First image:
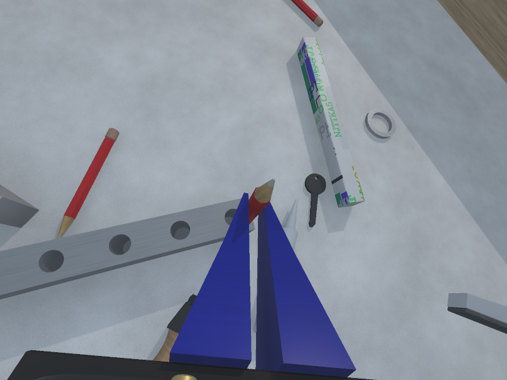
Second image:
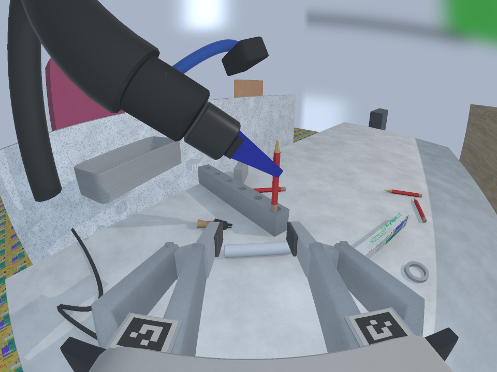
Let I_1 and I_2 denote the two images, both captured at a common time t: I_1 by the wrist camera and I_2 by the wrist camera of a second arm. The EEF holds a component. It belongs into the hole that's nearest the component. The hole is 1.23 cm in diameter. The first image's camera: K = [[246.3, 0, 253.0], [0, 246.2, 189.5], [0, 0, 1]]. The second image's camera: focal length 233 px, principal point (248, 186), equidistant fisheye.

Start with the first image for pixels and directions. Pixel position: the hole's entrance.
(233, 217)
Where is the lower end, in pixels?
(240, 225)
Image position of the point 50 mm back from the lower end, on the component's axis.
(252, 208)
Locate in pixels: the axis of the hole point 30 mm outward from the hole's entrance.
(240, 207)
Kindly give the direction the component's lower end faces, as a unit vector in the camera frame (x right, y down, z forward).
[-0.17, 0.30, 0.94]
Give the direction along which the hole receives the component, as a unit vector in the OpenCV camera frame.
[-0.21, 0.29, 0.93]
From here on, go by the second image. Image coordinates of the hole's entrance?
(276, 208)
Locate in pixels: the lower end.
(274, 210)
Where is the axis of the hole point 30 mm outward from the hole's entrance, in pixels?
(277, 187)
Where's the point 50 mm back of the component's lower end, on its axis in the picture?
(276, 172)
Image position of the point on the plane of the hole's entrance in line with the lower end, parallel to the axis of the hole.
(274, 211)
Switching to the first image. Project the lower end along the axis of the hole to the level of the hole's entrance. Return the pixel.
(240, 225)
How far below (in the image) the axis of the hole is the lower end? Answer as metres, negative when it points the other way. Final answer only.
+0.005
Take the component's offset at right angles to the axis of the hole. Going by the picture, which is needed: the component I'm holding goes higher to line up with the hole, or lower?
higher
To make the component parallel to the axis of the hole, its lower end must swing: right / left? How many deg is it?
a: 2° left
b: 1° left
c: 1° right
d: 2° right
a
